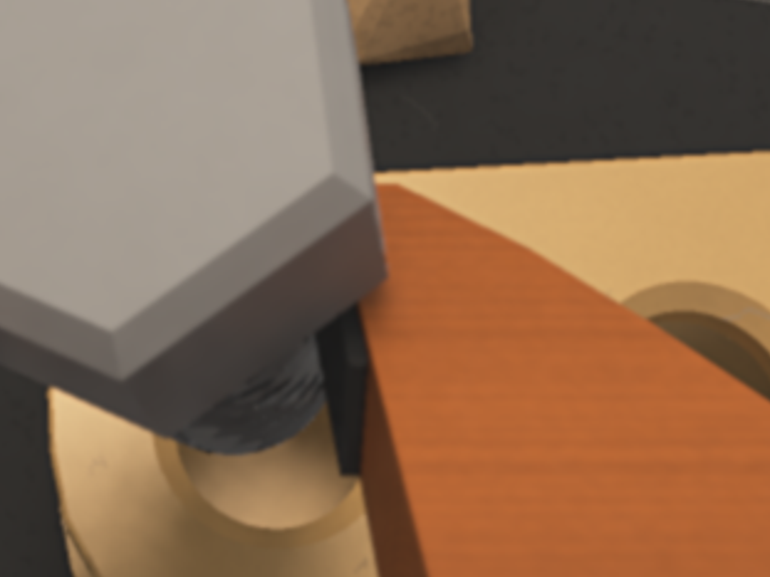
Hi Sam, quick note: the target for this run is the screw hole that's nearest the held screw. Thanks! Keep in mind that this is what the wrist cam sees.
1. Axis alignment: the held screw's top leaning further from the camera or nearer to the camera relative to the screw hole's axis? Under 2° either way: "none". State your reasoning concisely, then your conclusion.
Leading end at (235, 351)
30 mm back along its center line: (156, 198)
If it were straight, that would be at (265, 190)
The difference has a component of 29.9 px nearer to the camera
At about 16.21 px/mm, that's 29.9 / 16.21 = 1.8 mm
Its top leans asin(1.8 / 30) = 3° that way, so its leading end points further from the camera
Answer: nearer

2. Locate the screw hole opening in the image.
(273, 422)

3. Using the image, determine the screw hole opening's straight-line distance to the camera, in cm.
14.0 cm

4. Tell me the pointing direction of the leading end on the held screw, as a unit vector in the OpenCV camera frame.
[0.21, 0.46, 0.86]

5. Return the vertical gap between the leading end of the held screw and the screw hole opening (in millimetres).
19.2 mm

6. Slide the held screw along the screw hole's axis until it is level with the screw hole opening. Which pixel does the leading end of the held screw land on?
(222, 421)
